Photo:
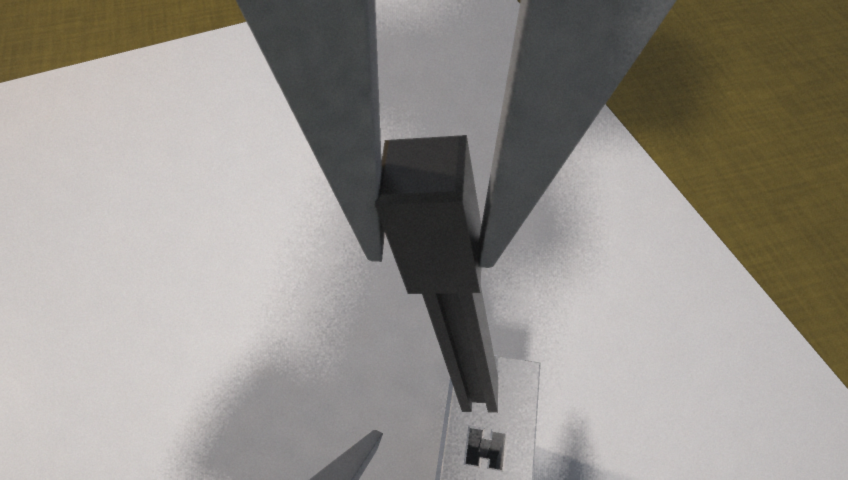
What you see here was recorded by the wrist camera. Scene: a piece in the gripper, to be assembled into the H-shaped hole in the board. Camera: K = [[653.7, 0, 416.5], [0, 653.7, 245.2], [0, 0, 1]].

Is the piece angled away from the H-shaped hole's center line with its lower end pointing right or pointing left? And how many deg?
10 degrees right
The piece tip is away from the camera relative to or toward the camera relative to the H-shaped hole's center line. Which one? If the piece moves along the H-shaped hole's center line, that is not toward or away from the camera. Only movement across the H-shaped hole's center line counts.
away
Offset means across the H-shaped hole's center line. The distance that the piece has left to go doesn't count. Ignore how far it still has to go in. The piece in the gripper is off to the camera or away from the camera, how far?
Away from the camera, 4.2 mm.
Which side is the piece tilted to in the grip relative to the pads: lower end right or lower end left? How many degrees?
11 degrees right
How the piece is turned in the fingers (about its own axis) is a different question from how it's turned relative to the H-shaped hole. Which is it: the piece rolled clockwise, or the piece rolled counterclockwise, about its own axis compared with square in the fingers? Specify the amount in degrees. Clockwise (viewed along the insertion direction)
2 degrees clockwise
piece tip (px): [480, 395]
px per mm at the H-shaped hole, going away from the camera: 3.6
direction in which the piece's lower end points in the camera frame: [0.18, 0.56, 0.81]
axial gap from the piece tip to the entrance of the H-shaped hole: 23.9 mm
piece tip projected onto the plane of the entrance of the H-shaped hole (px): [472, 428]
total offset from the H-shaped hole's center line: 6.4 mm
